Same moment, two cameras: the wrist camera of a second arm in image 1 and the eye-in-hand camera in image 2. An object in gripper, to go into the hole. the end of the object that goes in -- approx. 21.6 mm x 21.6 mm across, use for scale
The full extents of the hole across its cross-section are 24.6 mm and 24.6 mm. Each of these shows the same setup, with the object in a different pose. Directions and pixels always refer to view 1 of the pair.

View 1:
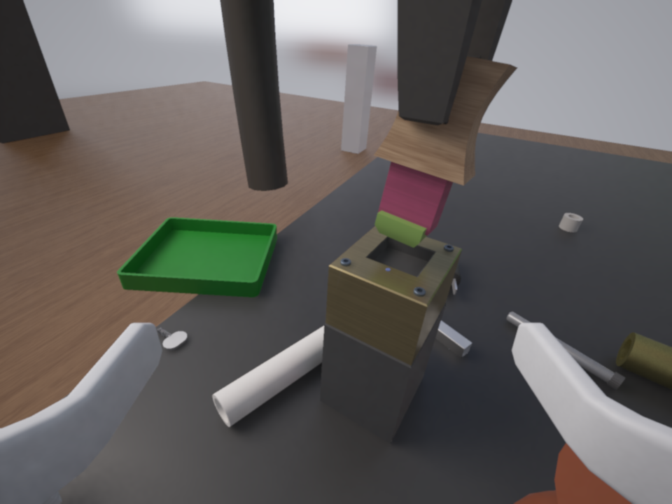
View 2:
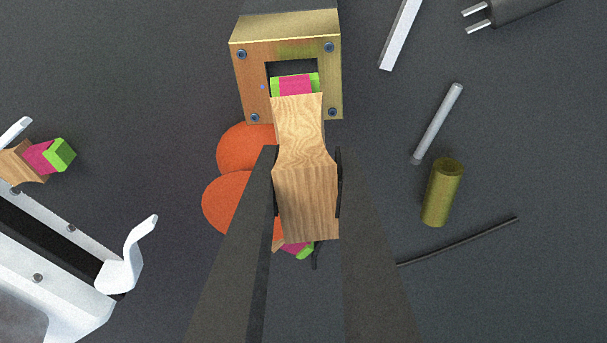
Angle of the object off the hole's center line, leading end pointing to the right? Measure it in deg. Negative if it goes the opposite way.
-6

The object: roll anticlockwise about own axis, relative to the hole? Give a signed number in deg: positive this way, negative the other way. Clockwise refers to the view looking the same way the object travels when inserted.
-1

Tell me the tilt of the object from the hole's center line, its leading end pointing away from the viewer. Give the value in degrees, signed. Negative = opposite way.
-4

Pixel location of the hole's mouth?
(401, 254)

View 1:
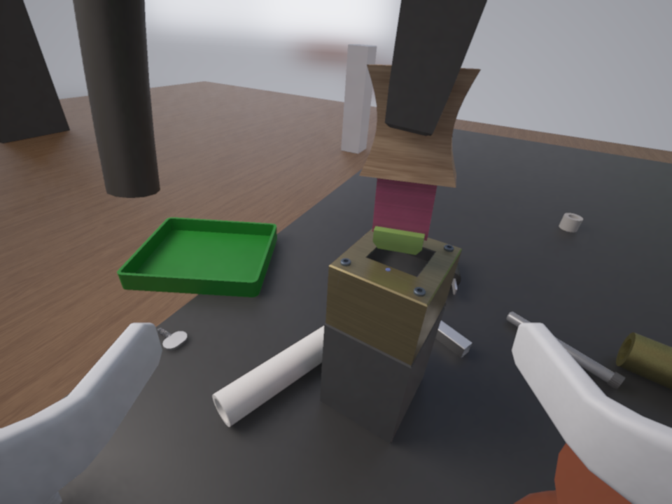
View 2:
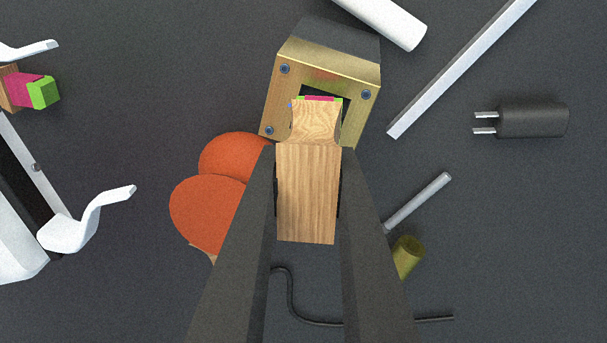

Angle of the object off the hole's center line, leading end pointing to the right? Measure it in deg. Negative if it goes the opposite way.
2

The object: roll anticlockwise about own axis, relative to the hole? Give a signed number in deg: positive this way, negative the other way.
14

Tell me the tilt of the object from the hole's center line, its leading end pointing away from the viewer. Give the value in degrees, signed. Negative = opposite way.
-3

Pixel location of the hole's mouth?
(401, 254)

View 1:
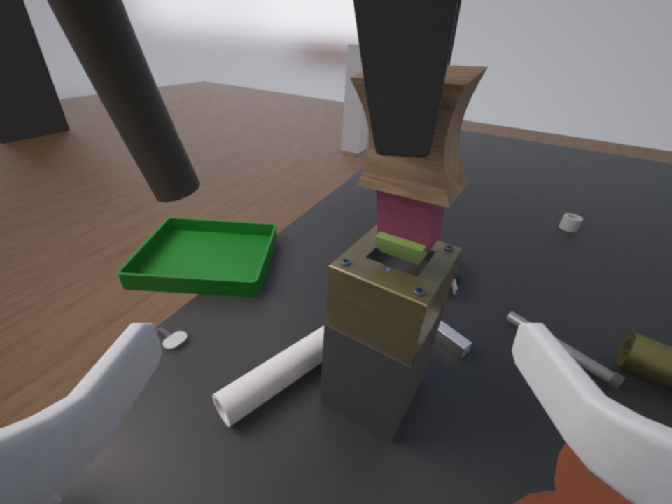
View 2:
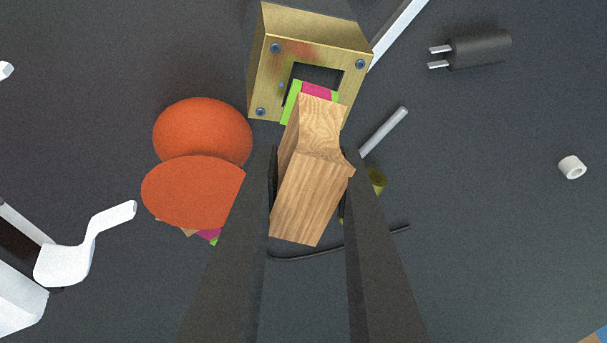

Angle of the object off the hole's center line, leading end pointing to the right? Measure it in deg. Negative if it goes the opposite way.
7

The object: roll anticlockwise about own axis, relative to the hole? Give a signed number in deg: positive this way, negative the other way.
-3

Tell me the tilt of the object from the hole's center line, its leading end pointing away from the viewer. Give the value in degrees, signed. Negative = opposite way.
9

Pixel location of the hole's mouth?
(401, 254)

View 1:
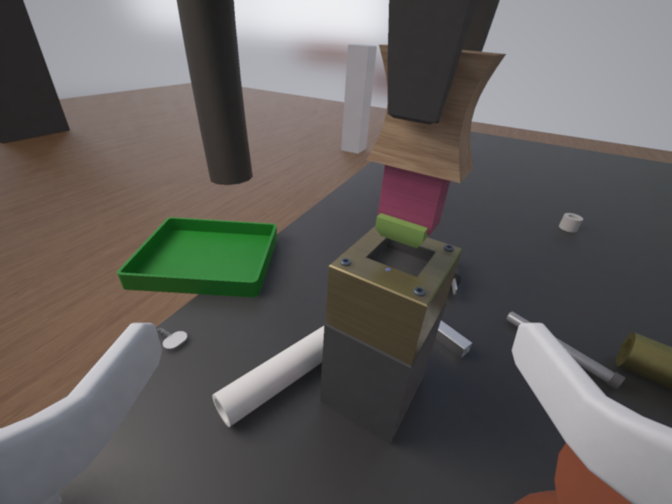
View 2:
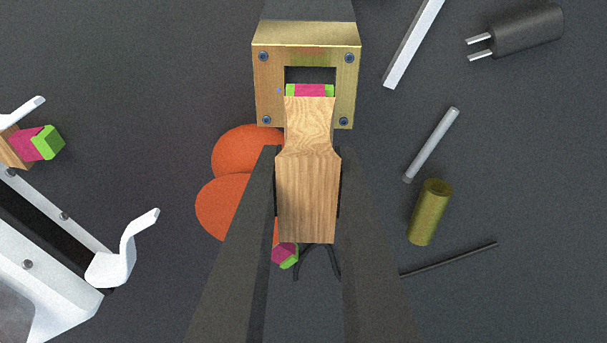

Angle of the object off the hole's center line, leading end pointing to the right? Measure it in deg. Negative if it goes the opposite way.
0

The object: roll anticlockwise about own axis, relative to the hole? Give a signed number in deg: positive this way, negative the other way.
0

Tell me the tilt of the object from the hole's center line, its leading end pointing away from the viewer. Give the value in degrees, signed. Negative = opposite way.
0

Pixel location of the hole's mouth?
(401, 254)
